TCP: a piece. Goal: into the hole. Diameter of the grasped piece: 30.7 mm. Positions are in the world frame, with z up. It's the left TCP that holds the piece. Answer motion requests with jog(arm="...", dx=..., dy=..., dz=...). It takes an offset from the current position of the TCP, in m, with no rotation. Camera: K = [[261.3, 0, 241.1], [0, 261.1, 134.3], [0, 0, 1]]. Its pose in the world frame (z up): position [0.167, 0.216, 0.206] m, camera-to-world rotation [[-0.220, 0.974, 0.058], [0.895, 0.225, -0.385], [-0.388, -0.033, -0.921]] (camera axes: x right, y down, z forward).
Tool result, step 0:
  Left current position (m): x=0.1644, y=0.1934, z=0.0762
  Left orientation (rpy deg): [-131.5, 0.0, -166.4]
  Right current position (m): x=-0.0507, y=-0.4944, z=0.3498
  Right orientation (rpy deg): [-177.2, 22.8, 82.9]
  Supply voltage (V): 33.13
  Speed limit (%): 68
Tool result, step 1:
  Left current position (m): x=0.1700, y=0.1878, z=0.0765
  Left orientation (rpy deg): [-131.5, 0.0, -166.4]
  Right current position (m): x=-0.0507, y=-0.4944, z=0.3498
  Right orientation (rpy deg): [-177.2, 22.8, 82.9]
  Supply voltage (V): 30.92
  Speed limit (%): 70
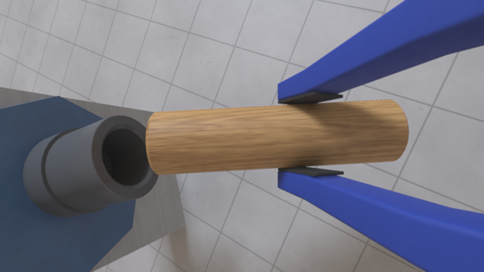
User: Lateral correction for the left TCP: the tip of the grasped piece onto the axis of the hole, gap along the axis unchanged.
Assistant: jog(arm="left", dx=0.0011, dy=0.0006, dz=-0.0042)
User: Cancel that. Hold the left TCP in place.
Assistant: jog(arm="left", dx=0.0000, dy=0.0000, dz=0.0000)
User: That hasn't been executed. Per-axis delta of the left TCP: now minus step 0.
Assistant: x=0.0056, y=-0.0056, z=0.0003
